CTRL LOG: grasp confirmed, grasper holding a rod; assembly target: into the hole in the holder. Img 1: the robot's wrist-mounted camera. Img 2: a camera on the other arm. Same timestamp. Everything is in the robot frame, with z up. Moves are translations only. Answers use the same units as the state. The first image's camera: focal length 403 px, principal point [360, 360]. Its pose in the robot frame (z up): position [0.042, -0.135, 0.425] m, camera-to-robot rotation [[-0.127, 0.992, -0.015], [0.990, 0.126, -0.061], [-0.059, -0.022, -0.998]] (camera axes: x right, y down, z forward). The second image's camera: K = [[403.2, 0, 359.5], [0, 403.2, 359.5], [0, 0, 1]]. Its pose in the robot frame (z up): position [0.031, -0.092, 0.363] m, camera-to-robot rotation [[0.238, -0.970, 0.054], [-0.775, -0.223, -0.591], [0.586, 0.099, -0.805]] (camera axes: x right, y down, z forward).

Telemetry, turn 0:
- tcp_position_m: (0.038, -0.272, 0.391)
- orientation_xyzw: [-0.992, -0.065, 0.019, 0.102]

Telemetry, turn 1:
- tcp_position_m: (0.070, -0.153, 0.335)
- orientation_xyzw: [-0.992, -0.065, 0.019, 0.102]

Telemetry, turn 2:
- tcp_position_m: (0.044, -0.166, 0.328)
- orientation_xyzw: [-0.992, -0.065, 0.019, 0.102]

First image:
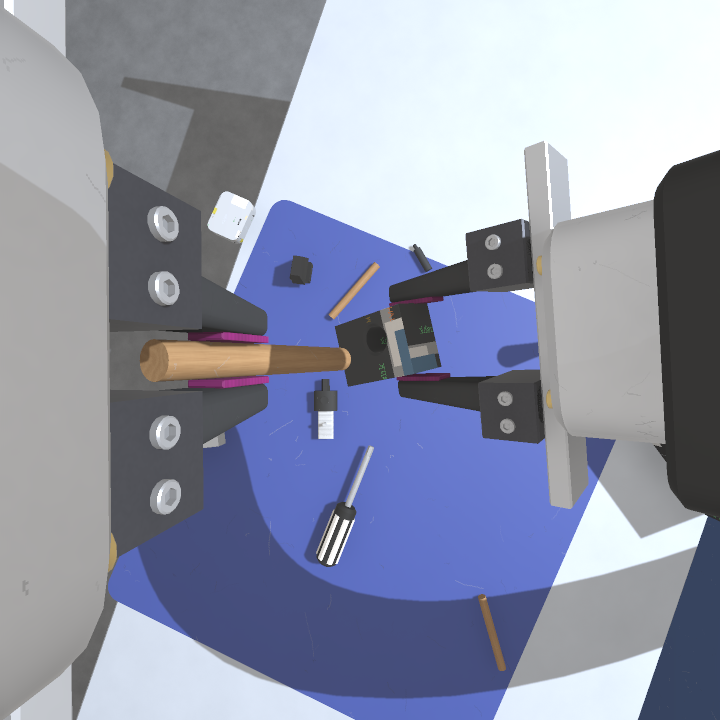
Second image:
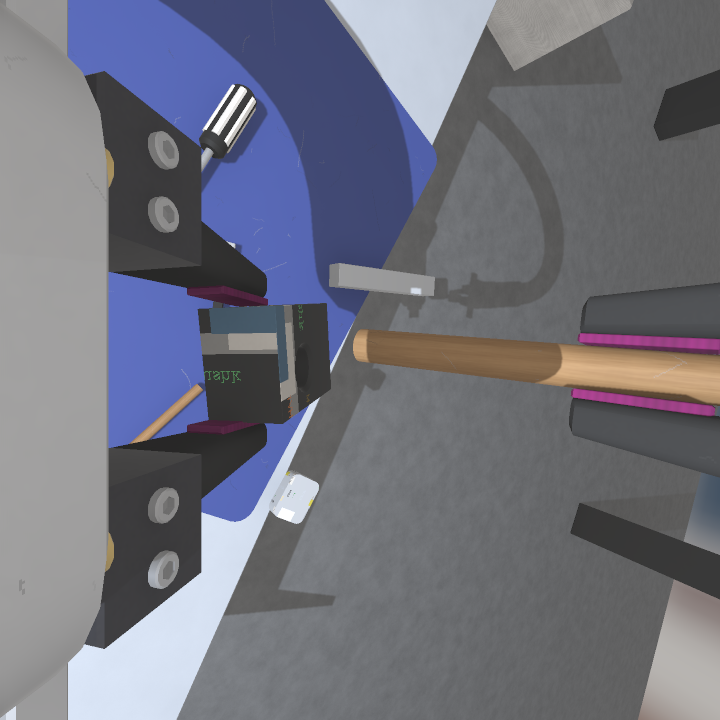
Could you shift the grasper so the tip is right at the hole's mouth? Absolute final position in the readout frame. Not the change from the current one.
(0.035, -0.155, 0.323)
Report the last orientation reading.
[-0.992, -0.065, 0.019, 0.102]
